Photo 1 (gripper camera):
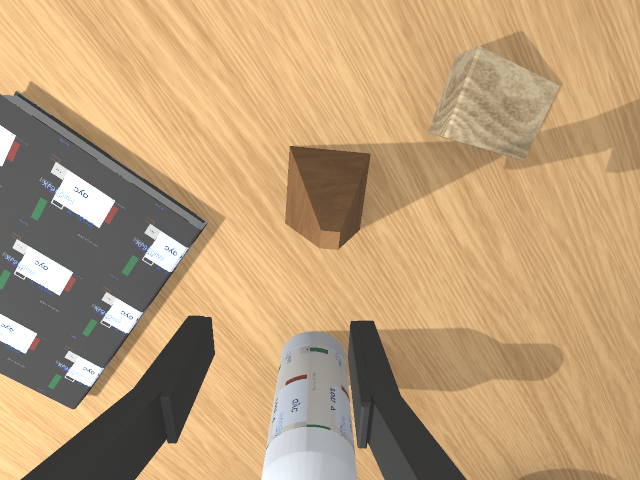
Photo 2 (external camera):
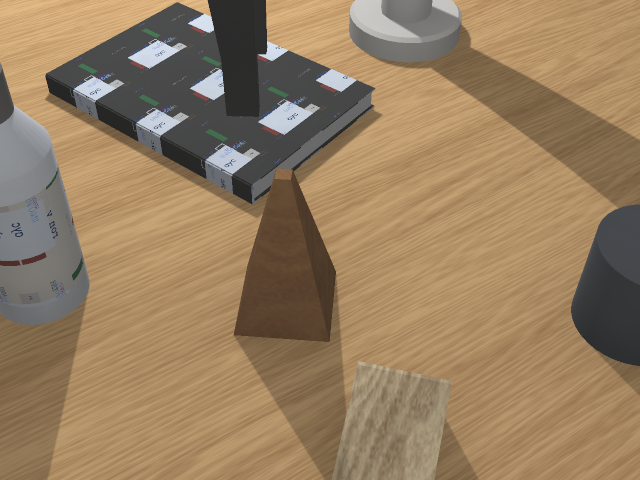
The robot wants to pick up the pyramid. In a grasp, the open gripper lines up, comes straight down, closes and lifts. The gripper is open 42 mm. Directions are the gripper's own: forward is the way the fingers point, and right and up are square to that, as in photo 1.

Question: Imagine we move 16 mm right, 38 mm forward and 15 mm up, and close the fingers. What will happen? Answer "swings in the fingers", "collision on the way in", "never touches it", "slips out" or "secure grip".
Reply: never touches it

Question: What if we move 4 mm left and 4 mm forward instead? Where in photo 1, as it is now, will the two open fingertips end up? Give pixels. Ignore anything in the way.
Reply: (206, 325) and (337, 329)

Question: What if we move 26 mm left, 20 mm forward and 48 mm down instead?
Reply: (174, 399) and (275, 402)

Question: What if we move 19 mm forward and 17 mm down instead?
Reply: (232, 340) and (342, 343)

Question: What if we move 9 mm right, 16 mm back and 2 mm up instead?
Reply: (228, 368) and (387, 372)
